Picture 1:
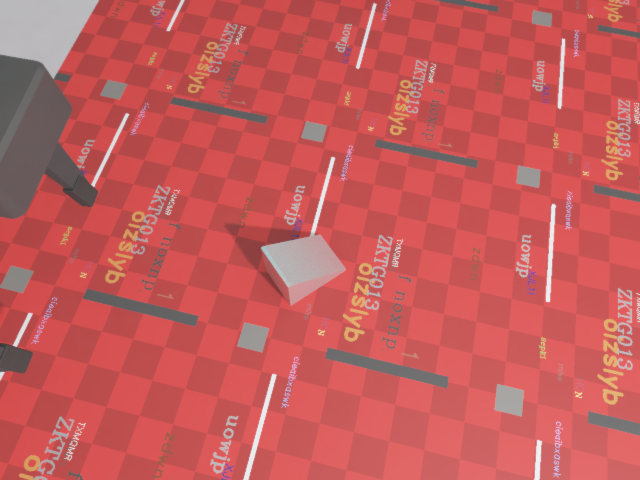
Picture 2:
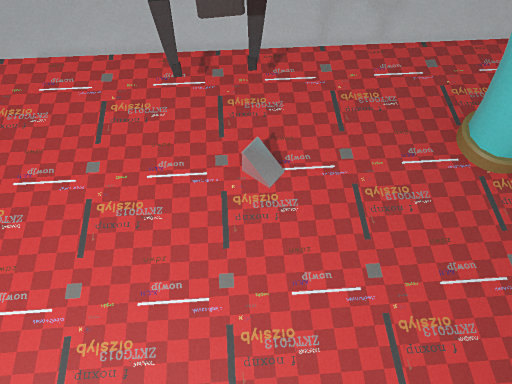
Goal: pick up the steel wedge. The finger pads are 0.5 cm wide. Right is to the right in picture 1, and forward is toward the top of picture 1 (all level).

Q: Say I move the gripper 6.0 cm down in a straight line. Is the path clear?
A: No.
